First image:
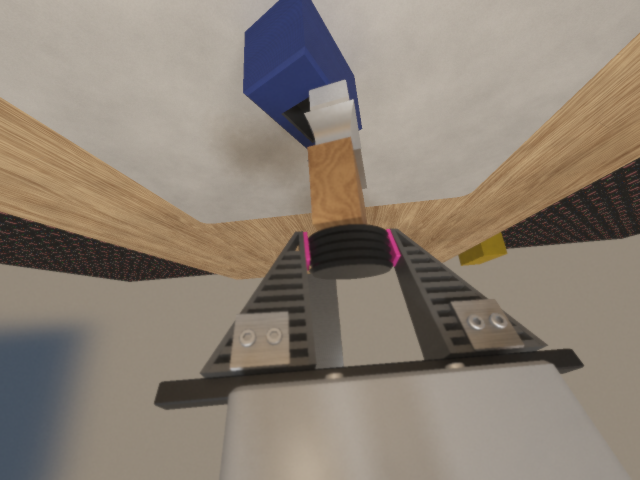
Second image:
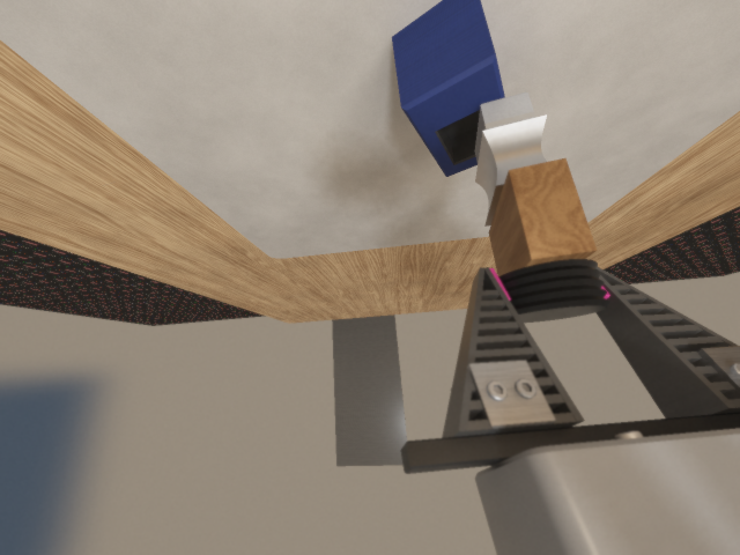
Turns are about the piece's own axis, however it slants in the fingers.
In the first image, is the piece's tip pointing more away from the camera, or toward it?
Away
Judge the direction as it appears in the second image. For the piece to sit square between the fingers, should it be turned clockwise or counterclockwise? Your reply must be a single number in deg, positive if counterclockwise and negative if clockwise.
-21
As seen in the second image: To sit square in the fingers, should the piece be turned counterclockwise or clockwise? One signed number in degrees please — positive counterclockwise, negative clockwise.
-21
